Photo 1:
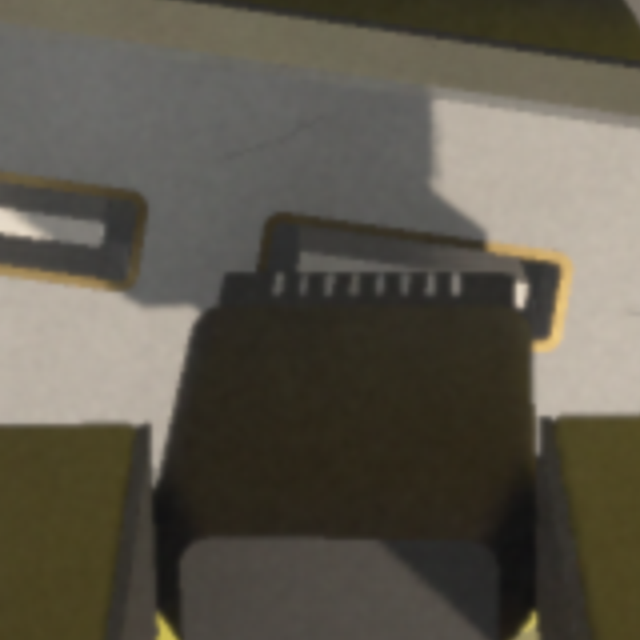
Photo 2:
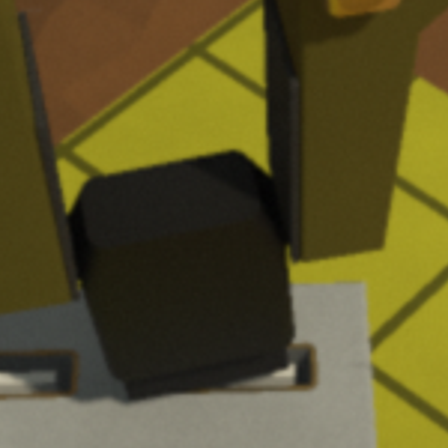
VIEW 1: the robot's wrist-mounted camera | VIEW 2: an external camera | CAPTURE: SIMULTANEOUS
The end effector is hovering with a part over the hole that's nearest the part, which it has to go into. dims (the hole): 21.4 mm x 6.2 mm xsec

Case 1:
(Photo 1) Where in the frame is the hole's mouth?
[413, 282]
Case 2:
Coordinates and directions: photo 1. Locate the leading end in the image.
[369, 308]
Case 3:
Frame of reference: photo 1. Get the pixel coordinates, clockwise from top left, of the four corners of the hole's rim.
[274, 221], [563, 262], [549, 343], [262, 302]
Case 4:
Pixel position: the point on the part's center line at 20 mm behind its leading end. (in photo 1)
[356, 436]
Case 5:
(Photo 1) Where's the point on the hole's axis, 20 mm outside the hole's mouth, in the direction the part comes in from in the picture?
[426, 361]
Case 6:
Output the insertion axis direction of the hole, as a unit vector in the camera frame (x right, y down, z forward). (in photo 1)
[-0.04, -0.21, 0.98]
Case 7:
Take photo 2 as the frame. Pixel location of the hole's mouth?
[230, 368]
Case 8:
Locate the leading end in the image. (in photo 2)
[206, 367]
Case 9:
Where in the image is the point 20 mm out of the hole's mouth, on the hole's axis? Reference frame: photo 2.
[224, 273]
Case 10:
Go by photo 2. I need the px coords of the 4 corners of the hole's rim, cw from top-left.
[149, 352], [310, 347], [312, 385], [148, 390]
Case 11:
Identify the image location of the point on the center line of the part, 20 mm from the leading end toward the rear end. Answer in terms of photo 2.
[190, 294]
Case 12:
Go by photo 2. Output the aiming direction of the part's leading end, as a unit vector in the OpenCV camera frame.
[0.02, 0.44, 0.90]
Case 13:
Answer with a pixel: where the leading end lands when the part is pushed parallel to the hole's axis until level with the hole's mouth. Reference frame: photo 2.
[207, 379]
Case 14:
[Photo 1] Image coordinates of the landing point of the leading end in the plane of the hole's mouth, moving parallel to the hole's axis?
[368, 297]
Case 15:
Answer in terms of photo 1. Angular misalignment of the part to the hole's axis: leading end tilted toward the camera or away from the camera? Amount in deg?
Toward, 9°
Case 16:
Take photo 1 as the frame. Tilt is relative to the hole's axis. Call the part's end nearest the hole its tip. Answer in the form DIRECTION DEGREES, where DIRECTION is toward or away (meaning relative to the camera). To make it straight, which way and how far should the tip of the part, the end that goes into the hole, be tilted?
away 9
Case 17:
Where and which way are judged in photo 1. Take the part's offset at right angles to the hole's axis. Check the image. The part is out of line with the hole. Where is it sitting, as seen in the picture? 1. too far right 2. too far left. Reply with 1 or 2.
2
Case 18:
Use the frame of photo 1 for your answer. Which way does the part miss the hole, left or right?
left
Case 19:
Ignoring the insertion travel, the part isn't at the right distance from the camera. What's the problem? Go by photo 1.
It's too far from the camera.
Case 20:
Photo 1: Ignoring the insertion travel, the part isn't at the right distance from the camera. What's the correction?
Bring it closer to the camera.
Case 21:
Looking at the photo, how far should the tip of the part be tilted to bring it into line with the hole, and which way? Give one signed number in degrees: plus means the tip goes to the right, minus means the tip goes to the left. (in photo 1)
-5°
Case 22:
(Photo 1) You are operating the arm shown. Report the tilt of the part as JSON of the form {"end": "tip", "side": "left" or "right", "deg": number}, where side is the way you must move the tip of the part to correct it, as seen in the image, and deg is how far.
{"end": "tip", "side": "left", "deg": 5}
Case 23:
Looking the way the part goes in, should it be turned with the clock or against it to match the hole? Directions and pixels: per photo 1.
With it
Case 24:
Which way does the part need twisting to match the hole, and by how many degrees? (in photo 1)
Clockwise, 10°
